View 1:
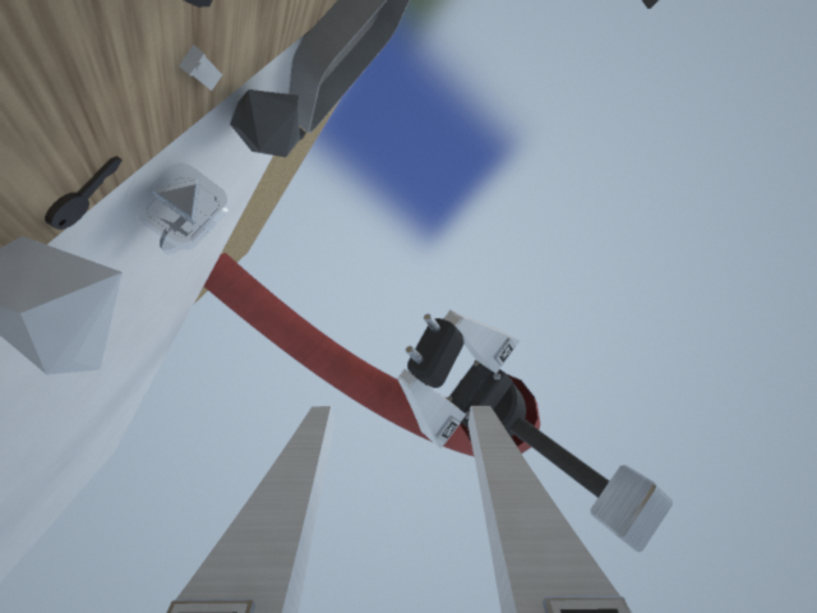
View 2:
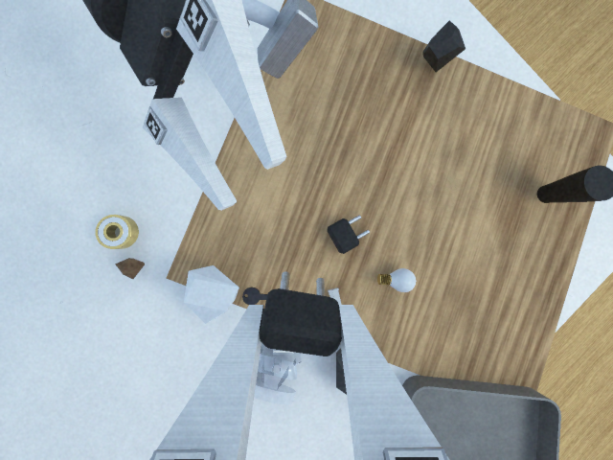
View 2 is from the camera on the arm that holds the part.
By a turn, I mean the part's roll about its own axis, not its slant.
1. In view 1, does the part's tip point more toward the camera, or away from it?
toward
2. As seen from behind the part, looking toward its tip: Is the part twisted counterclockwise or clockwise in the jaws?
clockwise
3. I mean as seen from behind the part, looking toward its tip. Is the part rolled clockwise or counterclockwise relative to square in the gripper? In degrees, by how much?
clockwise, 12°
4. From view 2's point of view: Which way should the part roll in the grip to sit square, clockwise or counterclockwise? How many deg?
counterclockwise, 12°
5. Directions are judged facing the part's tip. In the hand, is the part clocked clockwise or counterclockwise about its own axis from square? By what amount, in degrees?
counterclockwise, 12°
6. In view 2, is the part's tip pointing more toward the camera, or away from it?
away
